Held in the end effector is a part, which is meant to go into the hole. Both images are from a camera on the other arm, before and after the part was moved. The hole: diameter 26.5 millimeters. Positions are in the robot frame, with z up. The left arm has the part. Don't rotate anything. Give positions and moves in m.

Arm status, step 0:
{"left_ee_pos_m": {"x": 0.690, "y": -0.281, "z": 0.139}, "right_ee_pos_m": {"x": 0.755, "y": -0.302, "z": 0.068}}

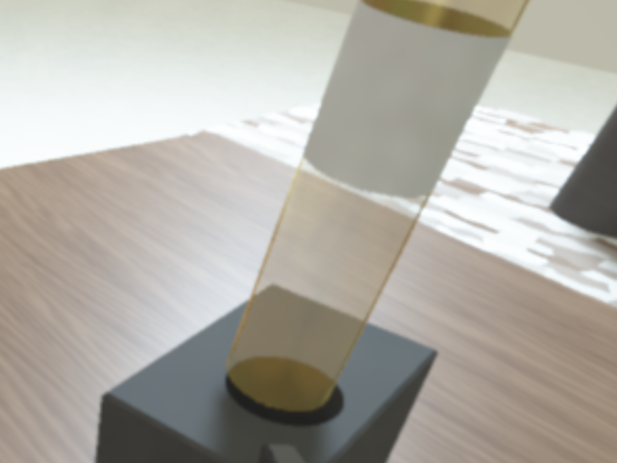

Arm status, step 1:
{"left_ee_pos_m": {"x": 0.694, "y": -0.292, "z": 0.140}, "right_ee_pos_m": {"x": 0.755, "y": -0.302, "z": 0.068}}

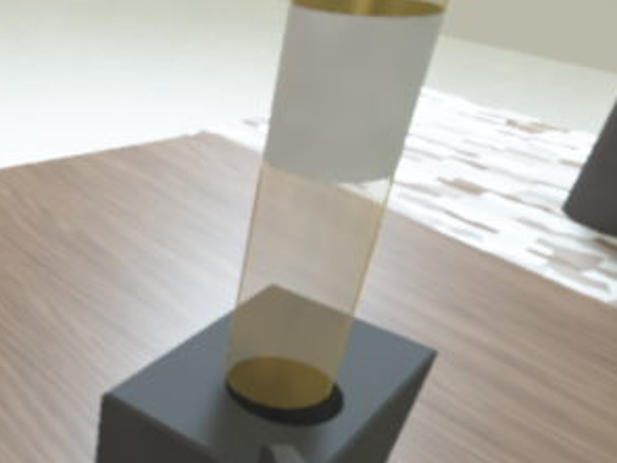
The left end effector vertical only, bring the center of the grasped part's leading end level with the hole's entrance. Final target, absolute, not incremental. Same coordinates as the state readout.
{"x": 0.694, "y": -0.292, "z": 0.137}
